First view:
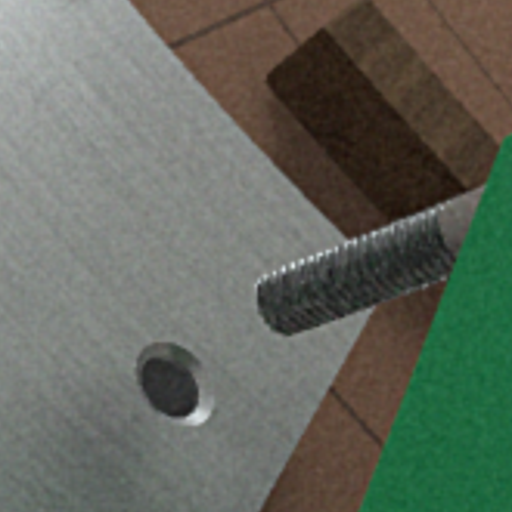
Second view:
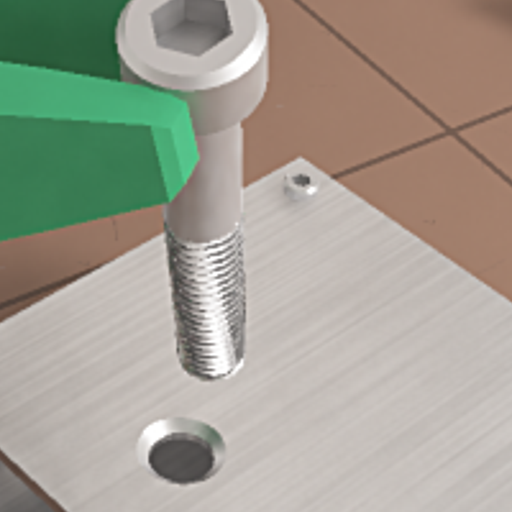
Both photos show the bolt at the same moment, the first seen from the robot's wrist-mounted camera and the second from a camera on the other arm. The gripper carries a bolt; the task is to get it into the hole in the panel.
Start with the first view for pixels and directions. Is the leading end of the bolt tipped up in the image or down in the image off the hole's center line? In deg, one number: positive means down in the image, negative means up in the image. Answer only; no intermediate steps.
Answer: -11

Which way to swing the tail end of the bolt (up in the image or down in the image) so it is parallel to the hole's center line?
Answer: up

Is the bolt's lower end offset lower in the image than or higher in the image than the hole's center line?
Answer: higher

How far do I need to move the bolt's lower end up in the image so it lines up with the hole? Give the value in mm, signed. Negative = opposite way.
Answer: -1.2

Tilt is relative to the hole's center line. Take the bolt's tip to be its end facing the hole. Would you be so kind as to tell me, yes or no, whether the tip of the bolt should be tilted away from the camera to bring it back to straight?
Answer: Yes

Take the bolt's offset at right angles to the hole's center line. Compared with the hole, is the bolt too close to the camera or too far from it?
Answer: Too far

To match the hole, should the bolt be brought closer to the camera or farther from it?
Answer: Closer

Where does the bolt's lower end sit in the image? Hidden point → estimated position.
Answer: x=274, y=306

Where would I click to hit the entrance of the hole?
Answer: x=175, y=383

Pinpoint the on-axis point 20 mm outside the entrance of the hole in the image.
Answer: x=266, y=325

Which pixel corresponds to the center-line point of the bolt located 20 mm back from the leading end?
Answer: x=416, y=252

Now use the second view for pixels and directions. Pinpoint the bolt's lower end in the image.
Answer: x=212, y=353

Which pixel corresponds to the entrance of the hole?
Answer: x=181, y=450

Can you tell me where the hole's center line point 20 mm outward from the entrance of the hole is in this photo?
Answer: x=188, y=332

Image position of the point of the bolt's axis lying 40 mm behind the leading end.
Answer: x=196, y=105

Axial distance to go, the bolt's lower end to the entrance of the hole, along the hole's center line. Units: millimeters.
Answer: 19.4 mm

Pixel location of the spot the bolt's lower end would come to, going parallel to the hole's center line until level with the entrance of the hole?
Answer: x=203, y=467

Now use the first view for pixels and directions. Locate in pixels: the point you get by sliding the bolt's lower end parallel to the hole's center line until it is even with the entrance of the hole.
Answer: x=187, y=363
